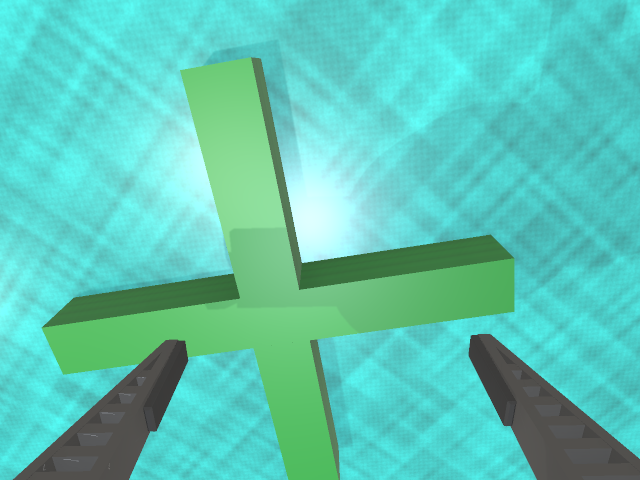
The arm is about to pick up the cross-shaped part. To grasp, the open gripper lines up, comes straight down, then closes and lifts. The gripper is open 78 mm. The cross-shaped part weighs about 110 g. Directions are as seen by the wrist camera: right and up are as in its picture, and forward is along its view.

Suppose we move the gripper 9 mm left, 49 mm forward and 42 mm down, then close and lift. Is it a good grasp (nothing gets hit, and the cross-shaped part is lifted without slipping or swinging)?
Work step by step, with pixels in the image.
Open fingertips: (201, 427) and (401, 424)
Their height above the table: 14 mm
Way in: clear.
The fingers overlap it by 7 mm from their tips.
Width at the pads: 19 mm
Once gripped, the pads press on it about 5° from head-on.
Weight: about 110 g
Center of mass: (278, 304), 53 mm horizontally from the middle of where it's gripped
The pads can hold that.
Answer: Yes.

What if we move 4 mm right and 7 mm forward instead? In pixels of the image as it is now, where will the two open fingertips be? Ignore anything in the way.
(207, 344) and (473, 339)

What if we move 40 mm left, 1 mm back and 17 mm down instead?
(41, 411) and (324, 407)
